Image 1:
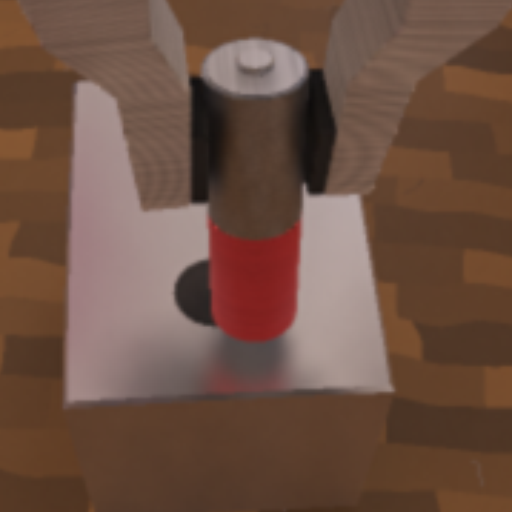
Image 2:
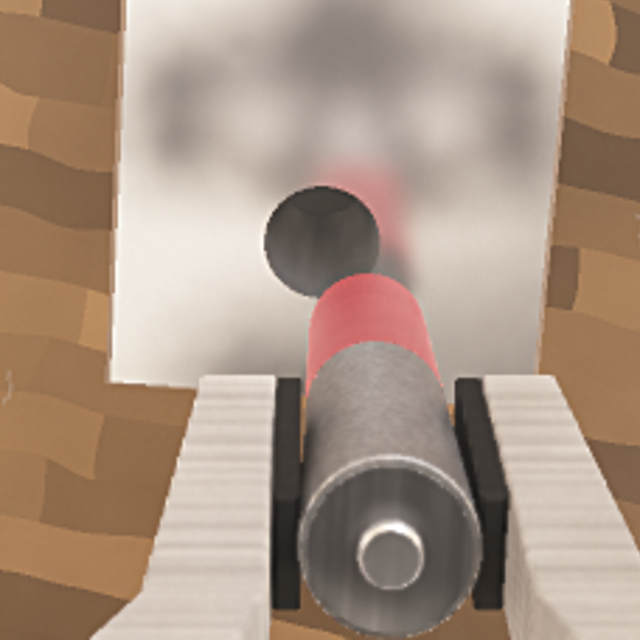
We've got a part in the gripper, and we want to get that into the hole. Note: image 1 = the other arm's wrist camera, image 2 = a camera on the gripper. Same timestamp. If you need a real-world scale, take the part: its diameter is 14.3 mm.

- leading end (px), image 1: (254,310)
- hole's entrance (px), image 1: (215,291)
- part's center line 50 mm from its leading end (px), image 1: (255,66)
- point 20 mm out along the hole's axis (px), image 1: (215,222)
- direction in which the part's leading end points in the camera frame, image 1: [0.02, 0.53, 0.85]
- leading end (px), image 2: (367,330)
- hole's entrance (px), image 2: (322,242)
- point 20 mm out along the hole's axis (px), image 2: (322,312)
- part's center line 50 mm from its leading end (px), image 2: (390,549)
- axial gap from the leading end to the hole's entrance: 6.2 mm
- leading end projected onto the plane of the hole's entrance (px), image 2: (365,308)
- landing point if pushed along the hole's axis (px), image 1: (253,330)
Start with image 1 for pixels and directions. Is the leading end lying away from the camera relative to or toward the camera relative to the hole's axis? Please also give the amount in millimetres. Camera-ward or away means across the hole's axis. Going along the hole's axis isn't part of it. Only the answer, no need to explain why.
toward, 7.9 mm
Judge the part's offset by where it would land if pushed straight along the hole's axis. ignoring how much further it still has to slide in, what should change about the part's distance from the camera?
make it farther
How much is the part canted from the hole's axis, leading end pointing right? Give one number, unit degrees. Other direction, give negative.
2
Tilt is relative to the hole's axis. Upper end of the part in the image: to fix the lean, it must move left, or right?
right
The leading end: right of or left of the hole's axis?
right
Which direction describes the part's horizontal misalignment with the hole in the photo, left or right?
Right
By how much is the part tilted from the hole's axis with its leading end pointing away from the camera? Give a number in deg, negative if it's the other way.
-7
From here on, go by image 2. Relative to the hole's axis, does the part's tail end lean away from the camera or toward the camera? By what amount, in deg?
toward, 7°
